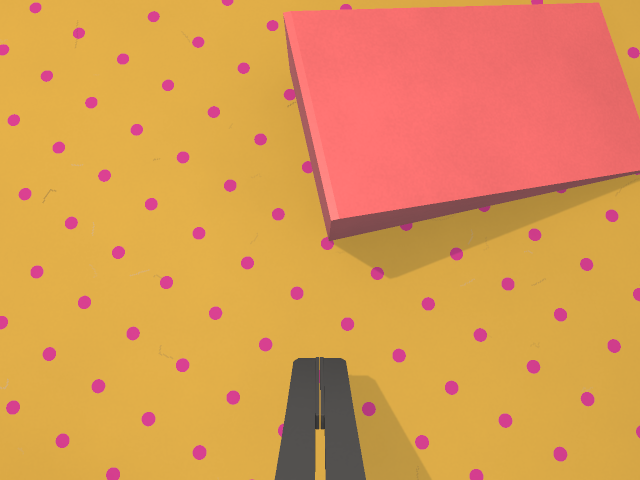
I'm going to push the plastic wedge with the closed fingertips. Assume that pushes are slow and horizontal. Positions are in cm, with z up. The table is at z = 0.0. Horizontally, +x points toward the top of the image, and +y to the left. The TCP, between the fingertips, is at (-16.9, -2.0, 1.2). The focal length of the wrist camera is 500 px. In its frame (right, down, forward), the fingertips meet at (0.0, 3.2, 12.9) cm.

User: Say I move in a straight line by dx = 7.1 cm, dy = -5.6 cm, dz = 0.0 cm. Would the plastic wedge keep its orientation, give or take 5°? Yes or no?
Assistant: No

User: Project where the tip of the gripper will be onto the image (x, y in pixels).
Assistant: (517, 104)

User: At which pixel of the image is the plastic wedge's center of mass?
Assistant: (431, 115)

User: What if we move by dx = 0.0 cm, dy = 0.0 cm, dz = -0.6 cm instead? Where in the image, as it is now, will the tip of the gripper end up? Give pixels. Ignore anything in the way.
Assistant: (319, 361)
